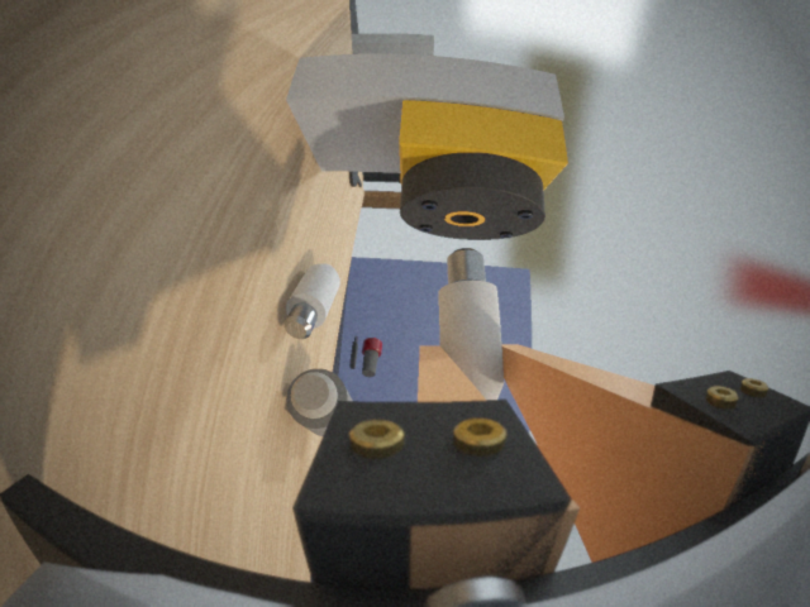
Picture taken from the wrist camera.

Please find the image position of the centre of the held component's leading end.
[464, 253]
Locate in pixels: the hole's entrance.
[464, 219]
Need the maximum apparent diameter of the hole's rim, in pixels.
29
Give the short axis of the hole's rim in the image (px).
10
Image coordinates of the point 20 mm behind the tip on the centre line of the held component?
[468, 309]
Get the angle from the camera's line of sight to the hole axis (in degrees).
69.6
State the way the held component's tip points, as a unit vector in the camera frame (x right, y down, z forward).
[0.00, -0.94, 0.33]
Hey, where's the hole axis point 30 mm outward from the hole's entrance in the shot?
[462, 285]
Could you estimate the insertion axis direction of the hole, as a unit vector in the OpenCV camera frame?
[0.06, -0.99, 0.10]
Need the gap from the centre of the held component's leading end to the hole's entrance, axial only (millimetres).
24
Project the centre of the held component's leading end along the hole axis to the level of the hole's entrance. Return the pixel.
[466, 189]
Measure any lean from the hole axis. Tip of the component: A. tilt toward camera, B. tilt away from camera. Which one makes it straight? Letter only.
A
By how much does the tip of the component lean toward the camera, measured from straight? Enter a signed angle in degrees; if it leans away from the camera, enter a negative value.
-12.9°
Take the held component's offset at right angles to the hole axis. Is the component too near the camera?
Yes
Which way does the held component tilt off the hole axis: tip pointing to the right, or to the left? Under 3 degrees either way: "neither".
left
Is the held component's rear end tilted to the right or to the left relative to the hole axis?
right
